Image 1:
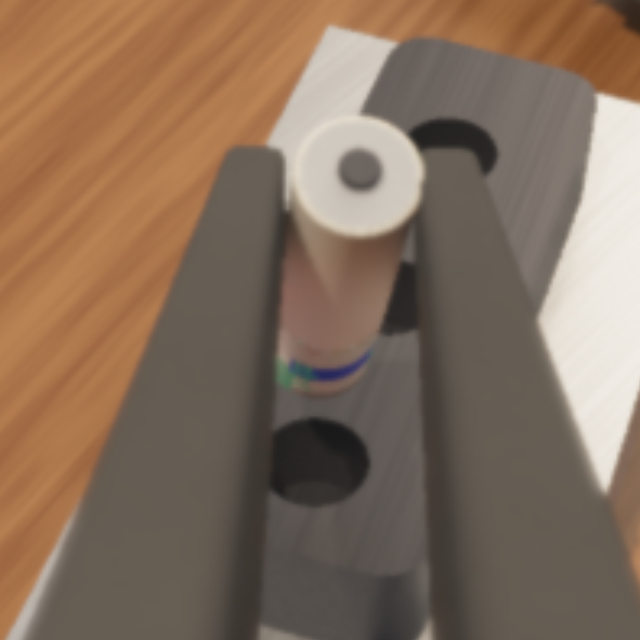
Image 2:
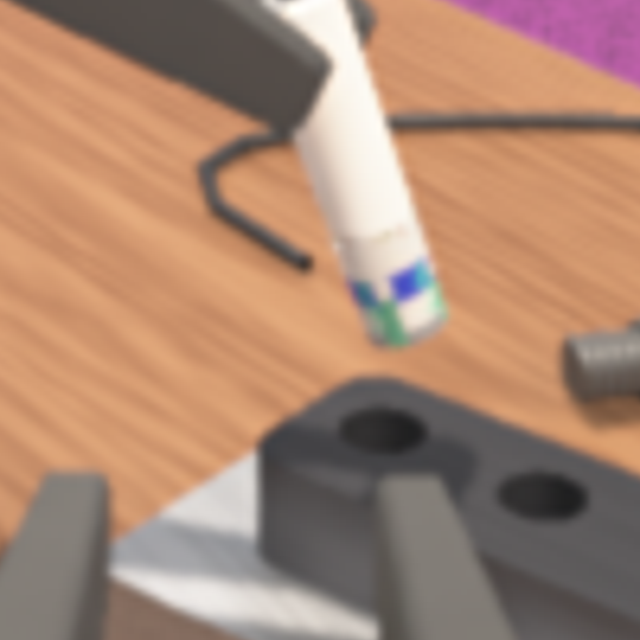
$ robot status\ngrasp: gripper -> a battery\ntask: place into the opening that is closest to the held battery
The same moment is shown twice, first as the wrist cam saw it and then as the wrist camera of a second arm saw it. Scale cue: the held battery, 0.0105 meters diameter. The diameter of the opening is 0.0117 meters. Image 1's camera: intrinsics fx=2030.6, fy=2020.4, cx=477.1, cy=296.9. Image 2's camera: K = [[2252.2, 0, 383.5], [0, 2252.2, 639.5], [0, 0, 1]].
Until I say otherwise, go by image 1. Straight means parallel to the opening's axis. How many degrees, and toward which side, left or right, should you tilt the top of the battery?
4 degrees, left
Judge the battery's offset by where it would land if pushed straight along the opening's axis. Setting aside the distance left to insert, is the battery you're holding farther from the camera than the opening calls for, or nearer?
Farther
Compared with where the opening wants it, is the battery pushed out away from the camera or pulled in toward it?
Pushed out
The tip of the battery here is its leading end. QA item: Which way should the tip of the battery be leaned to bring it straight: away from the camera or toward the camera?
The tip should be leaned 20° toward the camera.
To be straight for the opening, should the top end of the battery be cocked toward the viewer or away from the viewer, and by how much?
Away from the viewer, 20°
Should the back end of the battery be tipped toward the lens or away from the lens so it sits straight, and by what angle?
Away from the lens, 20°
